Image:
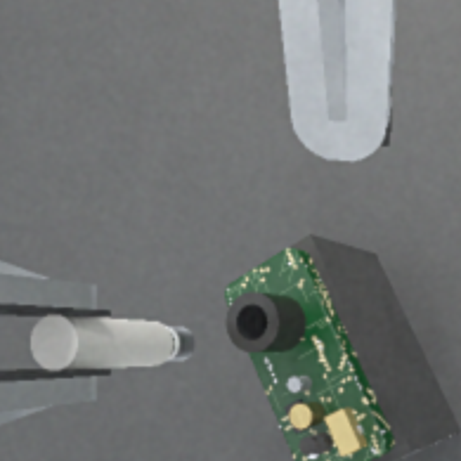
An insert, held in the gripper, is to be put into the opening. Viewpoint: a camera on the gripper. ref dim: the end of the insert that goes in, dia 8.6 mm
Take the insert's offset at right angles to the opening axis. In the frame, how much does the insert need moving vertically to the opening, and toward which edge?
5.9 mm, toward the top edge
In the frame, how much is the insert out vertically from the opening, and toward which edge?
5.9 mm, toward the bottom edge
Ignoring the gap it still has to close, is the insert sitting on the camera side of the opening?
No
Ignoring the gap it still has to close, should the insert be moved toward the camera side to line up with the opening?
Yes
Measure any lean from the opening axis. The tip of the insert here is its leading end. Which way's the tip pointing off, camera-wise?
Away from the camera.
